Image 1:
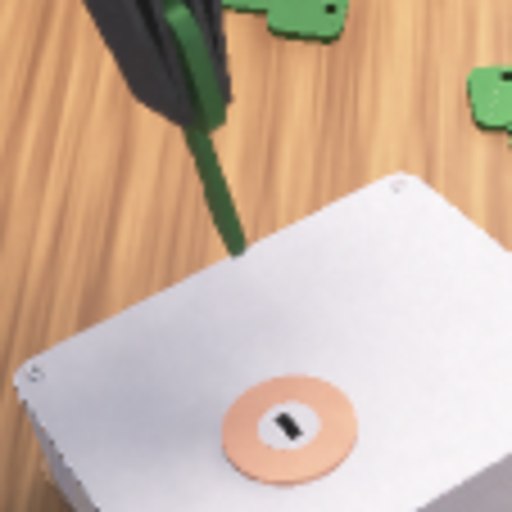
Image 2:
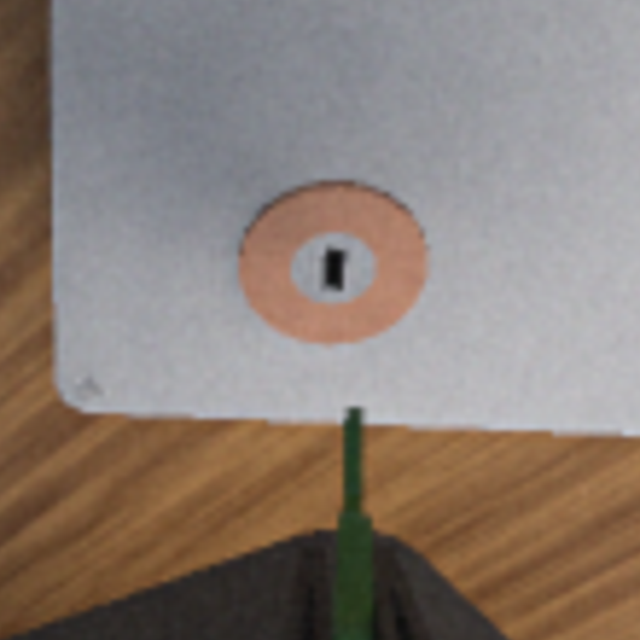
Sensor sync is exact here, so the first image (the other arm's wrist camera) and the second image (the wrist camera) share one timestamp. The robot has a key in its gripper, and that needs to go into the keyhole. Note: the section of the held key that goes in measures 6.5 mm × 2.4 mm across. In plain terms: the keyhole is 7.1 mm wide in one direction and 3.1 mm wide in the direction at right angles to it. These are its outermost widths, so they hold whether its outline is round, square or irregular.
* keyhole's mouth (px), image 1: (288, 426)
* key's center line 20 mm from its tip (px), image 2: (352, 514)
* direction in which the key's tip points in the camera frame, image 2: [0.04, -0.57, 0.82]
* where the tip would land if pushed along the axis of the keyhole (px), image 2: (337, 226)
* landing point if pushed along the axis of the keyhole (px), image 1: (269, 404)
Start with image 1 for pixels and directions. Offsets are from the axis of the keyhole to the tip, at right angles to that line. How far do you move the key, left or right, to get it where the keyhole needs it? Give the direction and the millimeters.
3.0 mm right
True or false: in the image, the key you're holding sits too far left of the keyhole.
True
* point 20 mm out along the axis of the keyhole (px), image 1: (275, 359)
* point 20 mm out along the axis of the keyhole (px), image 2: (340, 351)
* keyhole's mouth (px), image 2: (333, 269)
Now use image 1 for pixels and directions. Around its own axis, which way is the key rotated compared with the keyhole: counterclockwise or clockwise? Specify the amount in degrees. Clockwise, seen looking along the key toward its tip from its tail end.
Unclear from this view: somewhere between 4° clockwise and 31° counterclockwise. A closer look or another angle would help.
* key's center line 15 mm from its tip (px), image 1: (214, 189)
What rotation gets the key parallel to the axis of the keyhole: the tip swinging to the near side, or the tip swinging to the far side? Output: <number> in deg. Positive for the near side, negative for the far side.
-2
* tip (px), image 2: (354, 413)
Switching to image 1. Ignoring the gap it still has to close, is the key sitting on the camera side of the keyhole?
No
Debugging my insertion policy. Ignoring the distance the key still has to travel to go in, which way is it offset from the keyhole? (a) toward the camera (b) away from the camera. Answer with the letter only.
b
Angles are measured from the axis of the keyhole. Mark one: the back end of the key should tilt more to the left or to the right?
right
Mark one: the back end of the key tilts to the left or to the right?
left
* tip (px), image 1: (237, 253)
